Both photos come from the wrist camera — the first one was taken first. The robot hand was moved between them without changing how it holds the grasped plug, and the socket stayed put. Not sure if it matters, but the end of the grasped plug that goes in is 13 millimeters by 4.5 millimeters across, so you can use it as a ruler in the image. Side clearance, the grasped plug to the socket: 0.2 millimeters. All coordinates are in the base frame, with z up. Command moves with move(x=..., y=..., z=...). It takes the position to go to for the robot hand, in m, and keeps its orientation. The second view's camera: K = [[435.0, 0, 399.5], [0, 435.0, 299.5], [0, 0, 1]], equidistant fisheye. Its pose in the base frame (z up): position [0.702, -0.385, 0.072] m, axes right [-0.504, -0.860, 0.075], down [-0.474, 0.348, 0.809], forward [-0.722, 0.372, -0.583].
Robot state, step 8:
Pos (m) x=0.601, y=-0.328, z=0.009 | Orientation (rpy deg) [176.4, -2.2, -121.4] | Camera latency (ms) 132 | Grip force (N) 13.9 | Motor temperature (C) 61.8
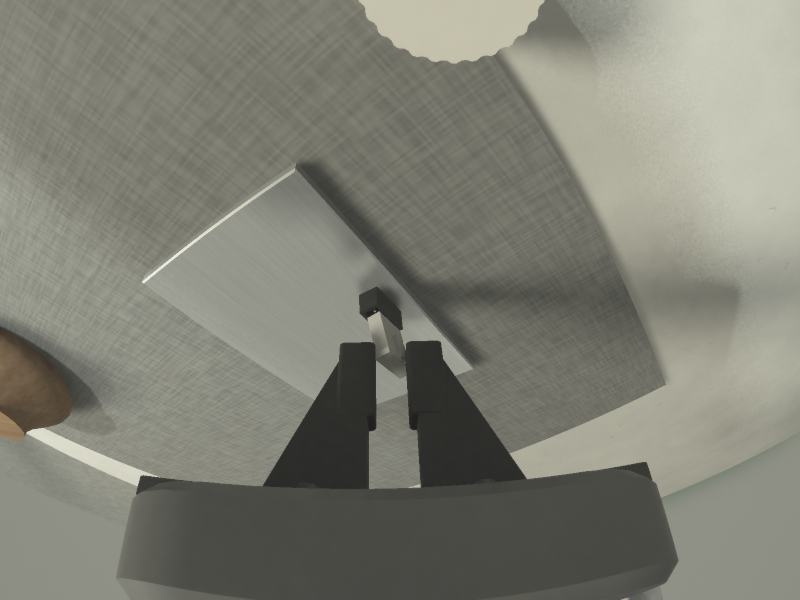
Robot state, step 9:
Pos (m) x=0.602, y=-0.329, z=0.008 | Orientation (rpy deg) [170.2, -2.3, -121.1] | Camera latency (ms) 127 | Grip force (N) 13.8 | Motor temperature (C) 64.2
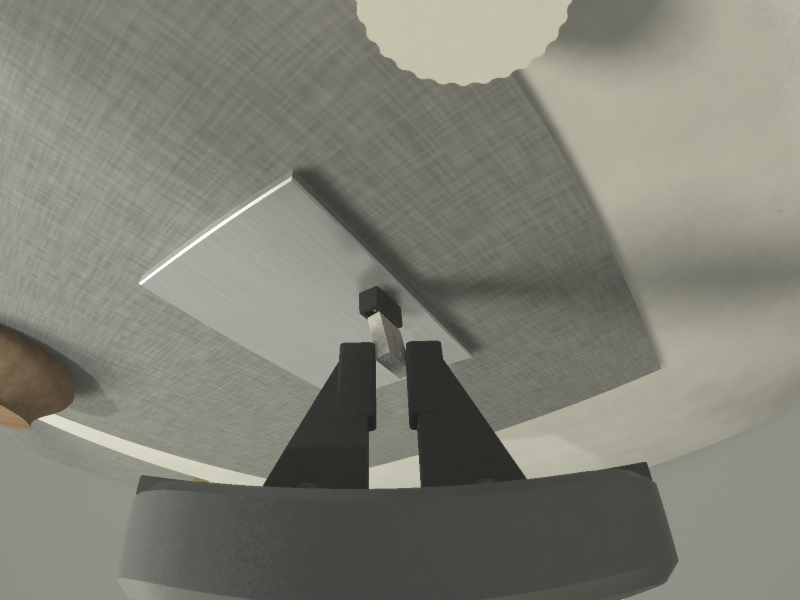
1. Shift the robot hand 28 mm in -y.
move(x=0.602, y=-0.357, z=0.008)

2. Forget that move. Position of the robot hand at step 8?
x=0.601, y=-0.328, z=0.009

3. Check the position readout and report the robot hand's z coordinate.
0.008 m
